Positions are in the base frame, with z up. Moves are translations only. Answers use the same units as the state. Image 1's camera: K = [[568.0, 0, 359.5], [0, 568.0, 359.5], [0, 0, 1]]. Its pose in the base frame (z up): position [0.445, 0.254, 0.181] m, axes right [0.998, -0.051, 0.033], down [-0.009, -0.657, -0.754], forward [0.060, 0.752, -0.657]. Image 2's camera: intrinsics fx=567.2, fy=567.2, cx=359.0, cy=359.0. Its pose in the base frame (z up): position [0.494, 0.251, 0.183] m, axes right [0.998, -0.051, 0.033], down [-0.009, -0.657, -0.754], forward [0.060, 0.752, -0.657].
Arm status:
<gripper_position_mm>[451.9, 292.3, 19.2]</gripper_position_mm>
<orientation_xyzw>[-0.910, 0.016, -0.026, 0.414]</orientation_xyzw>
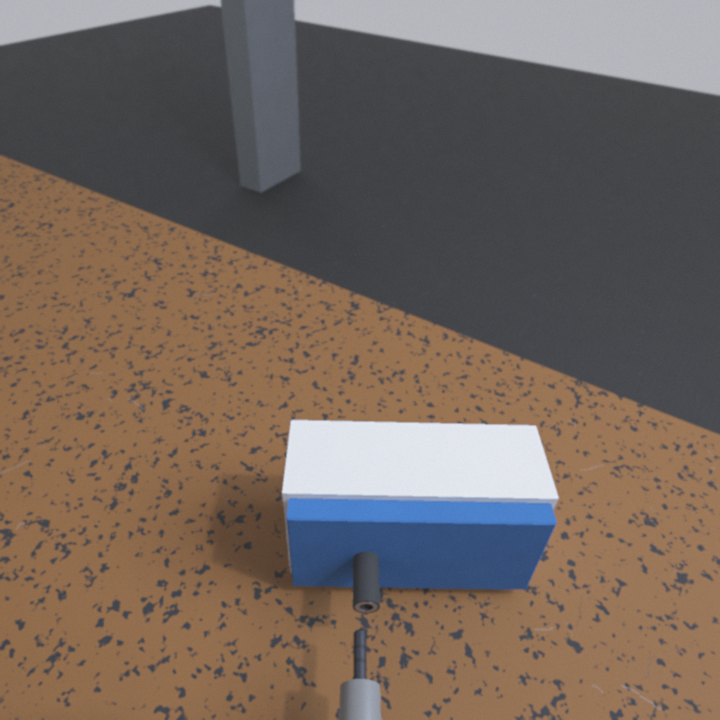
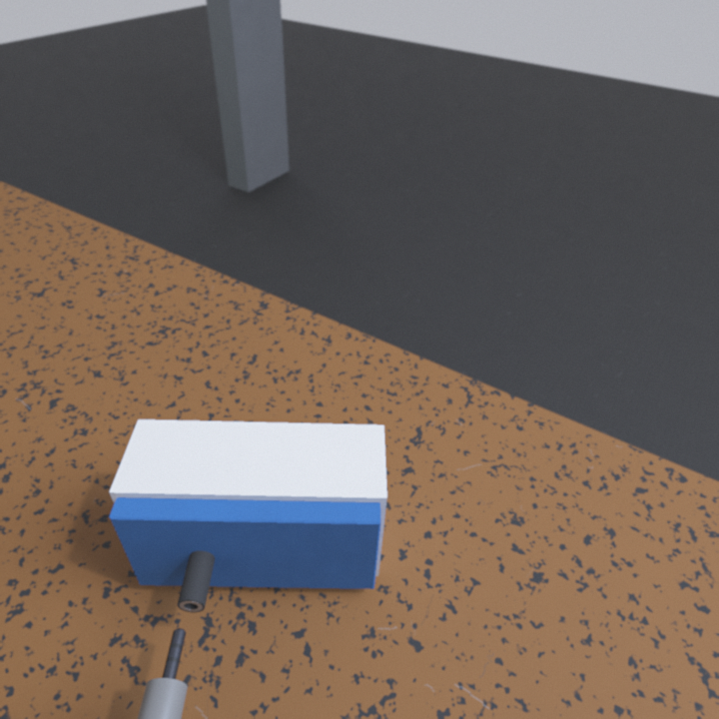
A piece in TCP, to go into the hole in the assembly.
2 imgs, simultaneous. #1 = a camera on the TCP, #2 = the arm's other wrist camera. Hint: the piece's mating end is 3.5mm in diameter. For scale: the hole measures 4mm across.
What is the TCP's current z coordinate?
19.2 mm
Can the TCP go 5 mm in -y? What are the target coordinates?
[451.9, 287.3, 19.2]
